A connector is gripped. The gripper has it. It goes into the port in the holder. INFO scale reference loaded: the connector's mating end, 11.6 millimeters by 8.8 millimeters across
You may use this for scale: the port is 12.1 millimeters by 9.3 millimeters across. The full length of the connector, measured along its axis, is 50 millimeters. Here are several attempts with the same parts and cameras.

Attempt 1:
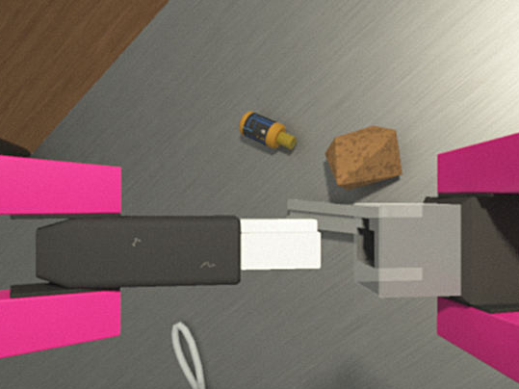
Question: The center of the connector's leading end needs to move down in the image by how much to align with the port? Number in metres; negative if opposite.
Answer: 0.0000

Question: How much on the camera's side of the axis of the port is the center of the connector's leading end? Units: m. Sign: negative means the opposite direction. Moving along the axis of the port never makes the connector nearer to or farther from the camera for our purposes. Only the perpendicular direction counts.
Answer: 0.0000

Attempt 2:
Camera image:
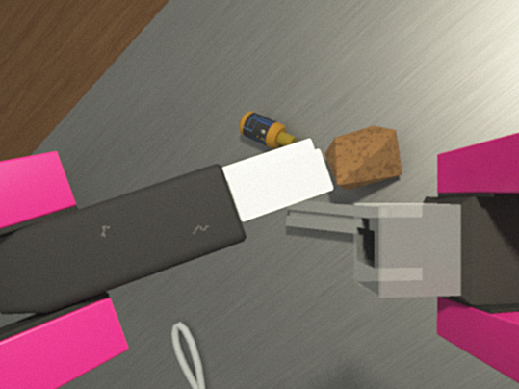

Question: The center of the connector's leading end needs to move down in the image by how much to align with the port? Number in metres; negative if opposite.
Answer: +0.0135

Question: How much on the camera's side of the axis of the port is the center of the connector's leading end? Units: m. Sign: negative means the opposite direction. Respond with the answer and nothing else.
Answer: +0.0180

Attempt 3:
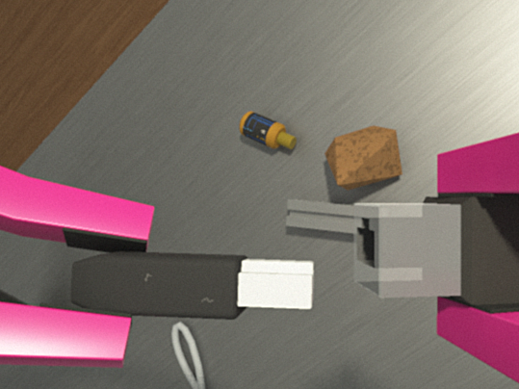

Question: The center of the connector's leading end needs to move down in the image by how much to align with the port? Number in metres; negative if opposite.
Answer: -0.0083

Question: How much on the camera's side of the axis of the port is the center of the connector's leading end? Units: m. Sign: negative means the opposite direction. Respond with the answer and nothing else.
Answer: -0.0079

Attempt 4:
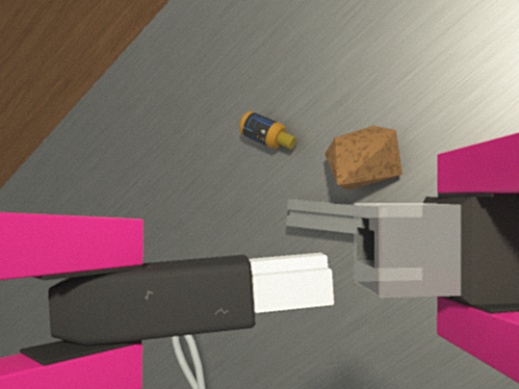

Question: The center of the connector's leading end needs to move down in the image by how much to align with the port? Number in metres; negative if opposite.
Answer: -0.0068

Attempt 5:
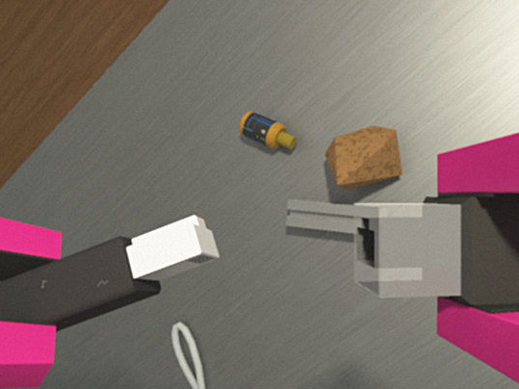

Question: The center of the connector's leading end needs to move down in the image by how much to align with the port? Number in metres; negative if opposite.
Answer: +0.0015

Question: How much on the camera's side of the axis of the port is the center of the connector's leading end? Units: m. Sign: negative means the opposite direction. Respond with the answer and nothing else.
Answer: -0.0094

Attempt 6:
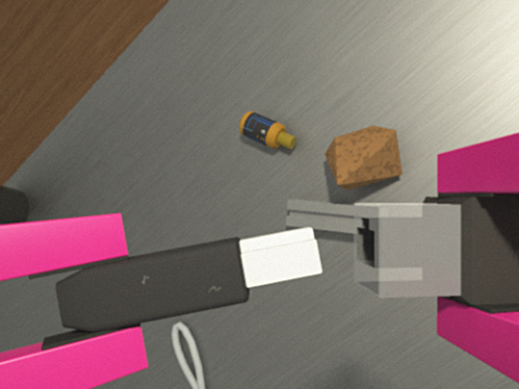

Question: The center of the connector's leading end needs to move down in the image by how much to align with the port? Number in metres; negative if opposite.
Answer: -0.0013

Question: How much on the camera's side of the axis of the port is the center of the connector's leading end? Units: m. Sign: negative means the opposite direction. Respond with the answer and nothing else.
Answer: -0.0041

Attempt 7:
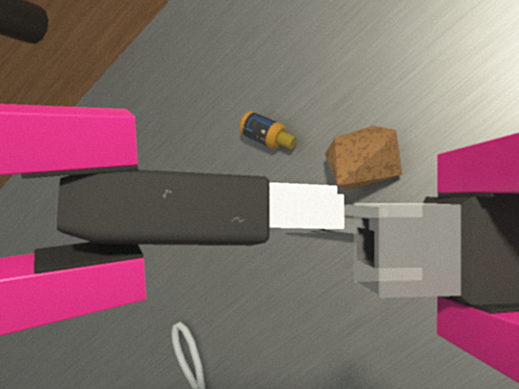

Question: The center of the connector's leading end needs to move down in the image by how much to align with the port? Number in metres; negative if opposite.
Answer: +0.0064

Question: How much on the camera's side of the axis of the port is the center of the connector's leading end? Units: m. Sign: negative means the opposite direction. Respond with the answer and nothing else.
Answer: -0.0008

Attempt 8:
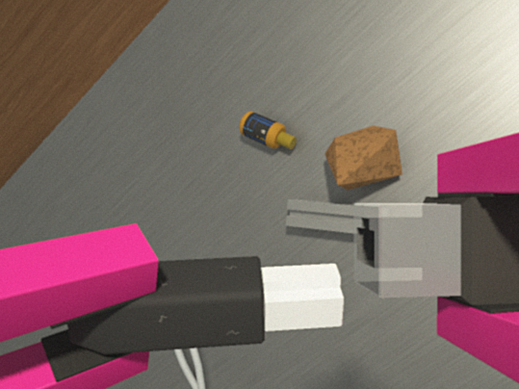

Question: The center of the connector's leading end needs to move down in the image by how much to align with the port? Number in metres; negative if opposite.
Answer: -0.0093
